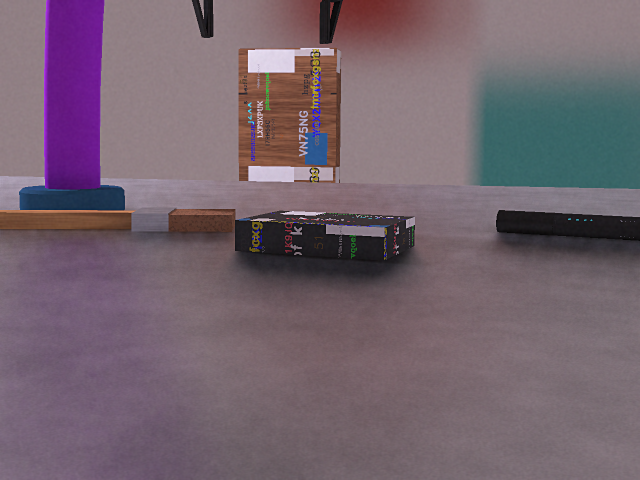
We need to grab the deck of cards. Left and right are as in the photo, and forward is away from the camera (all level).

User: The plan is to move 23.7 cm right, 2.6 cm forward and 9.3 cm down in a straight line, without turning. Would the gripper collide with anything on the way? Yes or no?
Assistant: No
